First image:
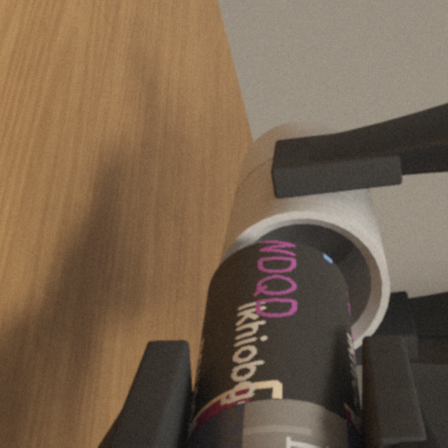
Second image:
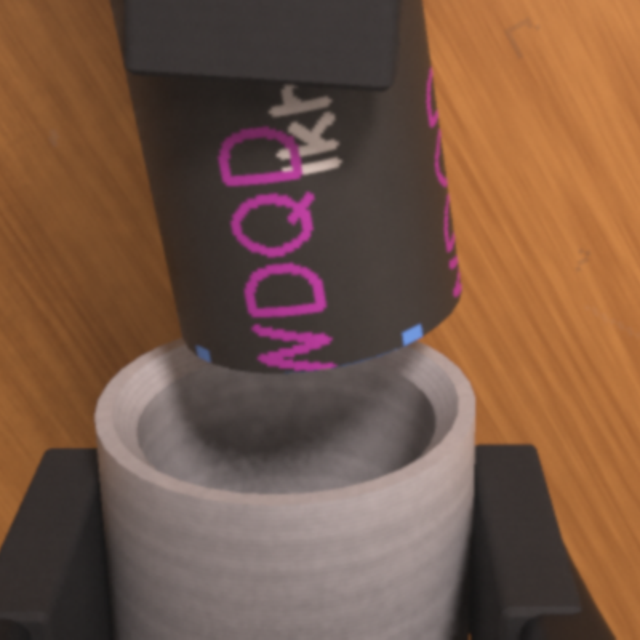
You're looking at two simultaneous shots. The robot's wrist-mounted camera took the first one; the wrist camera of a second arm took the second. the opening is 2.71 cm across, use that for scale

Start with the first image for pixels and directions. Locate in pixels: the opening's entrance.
[303, 291]
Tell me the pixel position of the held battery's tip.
[278, 297]
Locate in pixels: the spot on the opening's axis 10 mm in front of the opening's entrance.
[303, 318]
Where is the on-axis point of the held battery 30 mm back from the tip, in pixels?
[276, 420]
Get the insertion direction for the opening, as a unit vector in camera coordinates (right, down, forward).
[-0.03, -0.34, 0.94]
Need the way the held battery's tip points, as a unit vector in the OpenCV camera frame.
[-0.05, -0.46, 0.88]
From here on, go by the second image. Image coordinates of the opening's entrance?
[286, 398]
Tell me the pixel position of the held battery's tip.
[322, 308]
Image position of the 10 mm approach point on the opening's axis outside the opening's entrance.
[283, 297]
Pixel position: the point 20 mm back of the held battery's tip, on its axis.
[285, 100]
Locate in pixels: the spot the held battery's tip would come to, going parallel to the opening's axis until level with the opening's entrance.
[323, 376]
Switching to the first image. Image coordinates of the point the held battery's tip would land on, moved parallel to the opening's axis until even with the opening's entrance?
[279, 279]
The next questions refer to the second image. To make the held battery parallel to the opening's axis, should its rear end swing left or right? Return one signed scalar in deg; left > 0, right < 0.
-8
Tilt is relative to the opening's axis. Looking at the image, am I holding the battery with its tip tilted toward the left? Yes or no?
No
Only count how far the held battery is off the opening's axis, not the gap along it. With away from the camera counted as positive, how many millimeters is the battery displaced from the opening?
4.1 mm
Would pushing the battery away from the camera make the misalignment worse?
Yes
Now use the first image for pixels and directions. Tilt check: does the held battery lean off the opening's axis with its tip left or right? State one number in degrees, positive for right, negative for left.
-1
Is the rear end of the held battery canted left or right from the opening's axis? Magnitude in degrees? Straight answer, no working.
Right, 1°
